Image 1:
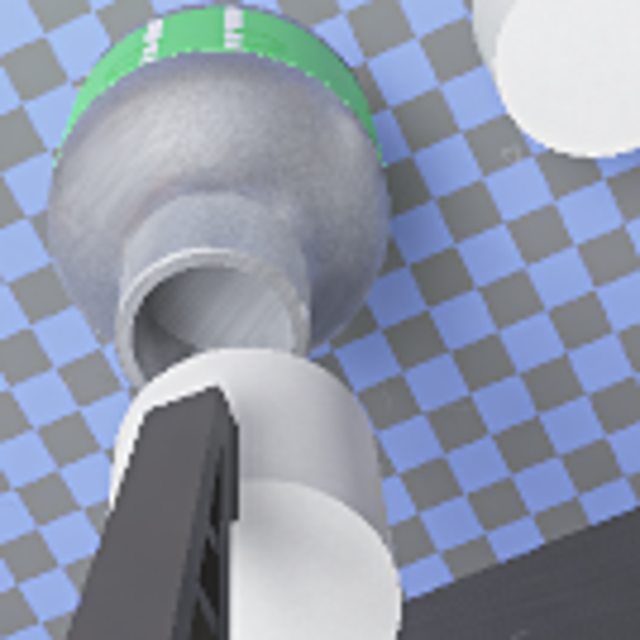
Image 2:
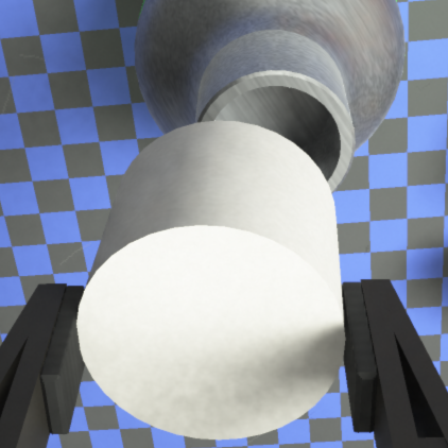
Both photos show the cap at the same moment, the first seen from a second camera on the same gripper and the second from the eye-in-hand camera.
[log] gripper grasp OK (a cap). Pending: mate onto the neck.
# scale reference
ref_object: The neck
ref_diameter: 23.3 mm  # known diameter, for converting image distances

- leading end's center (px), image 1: (245, 461)
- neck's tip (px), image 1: (211, 339)
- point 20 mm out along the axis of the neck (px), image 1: (207, 425)
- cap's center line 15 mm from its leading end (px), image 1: (248, 545)
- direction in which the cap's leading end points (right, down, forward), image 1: [-0.01, -0.34, 0.94]
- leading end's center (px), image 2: (224, 220)
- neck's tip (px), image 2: (273, 148)
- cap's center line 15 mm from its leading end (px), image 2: (216, 287)
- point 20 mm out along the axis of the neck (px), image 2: (277, 217)
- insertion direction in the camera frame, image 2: [0.04, -0.51, 0.86]
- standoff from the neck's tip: 18 mm
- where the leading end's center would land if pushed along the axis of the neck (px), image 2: (227, 159)
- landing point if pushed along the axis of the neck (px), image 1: (245, 383)
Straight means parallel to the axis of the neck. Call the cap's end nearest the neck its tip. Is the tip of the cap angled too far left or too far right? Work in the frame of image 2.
Too far right
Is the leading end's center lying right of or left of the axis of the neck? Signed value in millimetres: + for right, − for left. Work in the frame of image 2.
-7
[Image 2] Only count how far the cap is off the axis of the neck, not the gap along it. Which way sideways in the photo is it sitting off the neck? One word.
left
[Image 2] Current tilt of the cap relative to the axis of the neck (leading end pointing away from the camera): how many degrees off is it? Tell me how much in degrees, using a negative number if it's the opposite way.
-1
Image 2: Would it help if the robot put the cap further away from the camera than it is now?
No
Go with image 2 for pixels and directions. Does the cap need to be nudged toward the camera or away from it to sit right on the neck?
Toward it
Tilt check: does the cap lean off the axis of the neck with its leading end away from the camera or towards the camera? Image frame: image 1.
towards
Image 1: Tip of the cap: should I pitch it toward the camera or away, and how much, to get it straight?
Away, 2°
